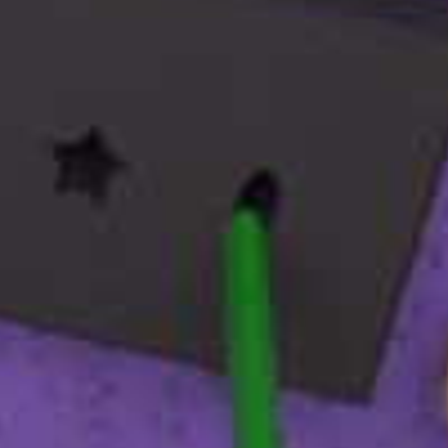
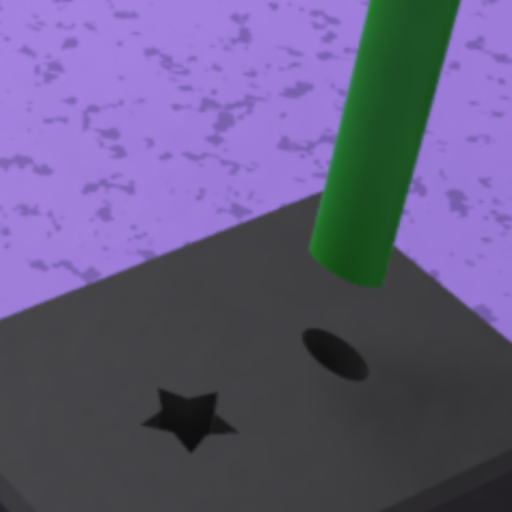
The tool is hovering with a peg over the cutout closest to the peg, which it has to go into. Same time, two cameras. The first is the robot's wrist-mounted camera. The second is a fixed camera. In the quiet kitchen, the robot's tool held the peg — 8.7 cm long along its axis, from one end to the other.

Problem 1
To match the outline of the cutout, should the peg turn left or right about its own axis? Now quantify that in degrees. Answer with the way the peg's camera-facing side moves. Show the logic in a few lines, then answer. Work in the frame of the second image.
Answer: Across its tip, its midline runs from (312, 245) to (380, 286)
Matched to the cutout, that would run from (318, 242) to (373, 290)
So it's rolled about 13° right
Answer: left, 13 degrees
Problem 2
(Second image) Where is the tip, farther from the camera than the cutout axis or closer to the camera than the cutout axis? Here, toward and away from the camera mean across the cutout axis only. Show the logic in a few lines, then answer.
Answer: The second image: tip at (345, 266), cutout at (335, 354)
The first image: tip at (244, 248), cutout at (256, 207)
Let g be the gap along the axis, d the offset away from the second image's camera, and s the offset to the right in the second image
s ≈ -1.2 mm
In the second image it looks 10.9 mm out along the axis: 0.76 g + 0.65 d = 10.9
In the first image it looks -1.9 mm across the axis (right is positive): 0.92 d + 0.38 s = -1.9
Solving: g = 15.7 mm, d = -1.6 mm
Answer: closer
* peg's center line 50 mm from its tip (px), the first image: (255, 435)
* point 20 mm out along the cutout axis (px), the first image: (260, 264)
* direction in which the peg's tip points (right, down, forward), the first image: [0.06, -0.37, 0.93]
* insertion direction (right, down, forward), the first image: [0.06, -0.35, 0.93]
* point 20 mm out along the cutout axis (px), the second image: (364, 233)
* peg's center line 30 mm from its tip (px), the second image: (397, 66)
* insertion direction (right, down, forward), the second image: [-0.02, 0.73, 0.69]
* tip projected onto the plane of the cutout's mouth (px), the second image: (324, 359)
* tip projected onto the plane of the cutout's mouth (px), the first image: (242, 204)
